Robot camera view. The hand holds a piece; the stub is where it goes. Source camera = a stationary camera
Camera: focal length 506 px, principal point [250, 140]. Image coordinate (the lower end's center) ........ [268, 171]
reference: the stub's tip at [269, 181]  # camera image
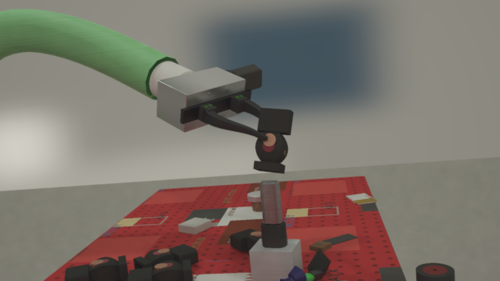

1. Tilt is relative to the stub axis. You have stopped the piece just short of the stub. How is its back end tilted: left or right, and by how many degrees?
Right, 13°

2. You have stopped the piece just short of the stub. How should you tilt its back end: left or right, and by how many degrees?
Left, 13°

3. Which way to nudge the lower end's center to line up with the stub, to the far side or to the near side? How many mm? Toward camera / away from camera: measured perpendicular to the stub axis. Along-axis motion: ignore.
Unclear from this view: somewhere between 25.0 mm to the near side and 1.0 mm to the near side. A closer look or another angle would help.

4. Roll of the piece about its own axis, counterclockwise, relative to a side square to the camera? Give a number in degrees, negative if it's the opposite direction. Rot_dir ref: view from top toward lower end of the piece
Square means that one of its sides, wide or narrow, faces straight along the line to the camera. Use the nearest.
-17

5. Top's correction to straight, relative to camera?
16° toward the camera.

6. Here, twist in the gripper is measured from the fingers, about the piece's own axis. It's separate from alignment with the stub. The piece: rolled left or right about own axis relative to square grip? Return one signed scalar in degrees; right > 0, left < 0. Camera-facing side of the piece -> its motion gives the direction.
25
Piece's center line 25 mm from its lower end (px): [271, 152]
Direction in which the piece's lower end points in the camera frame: [-0.13, 0.98, -0.13]
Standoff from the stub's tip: 12.4 mm
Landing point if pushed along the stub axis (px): [269, 180]
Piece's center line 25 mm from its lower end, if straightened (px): [267, 152]
